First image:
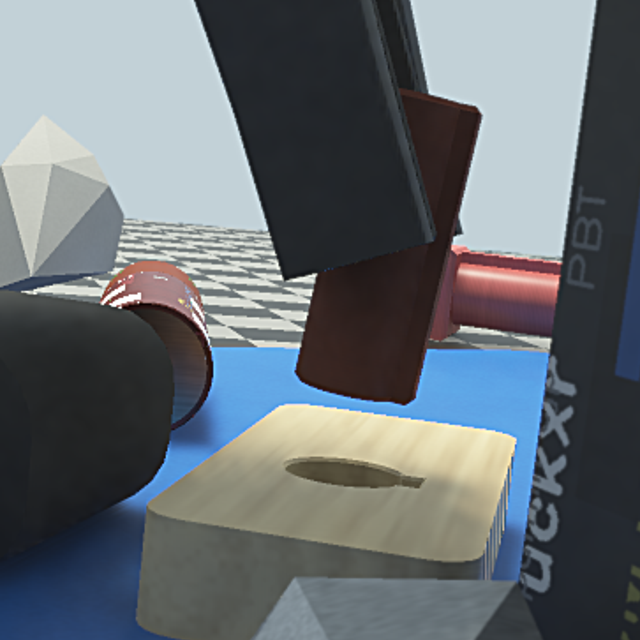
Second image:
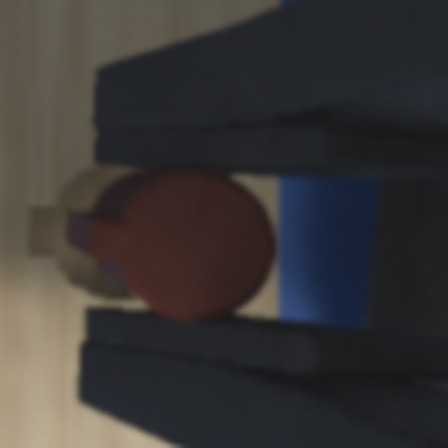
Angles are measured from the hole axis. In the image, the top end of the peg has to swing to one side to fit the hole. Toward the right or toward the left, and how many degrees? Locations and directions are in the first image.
Toward the left, 6°
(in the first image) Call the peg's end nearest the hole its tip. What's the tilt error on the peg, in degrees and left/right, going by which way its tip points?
6° left
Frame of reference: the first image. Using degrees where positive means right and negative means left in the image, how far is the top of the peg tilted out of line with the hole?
6°
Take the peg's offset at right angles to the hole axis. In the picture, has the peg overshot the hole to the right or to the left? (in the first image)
It has overshot to the left.
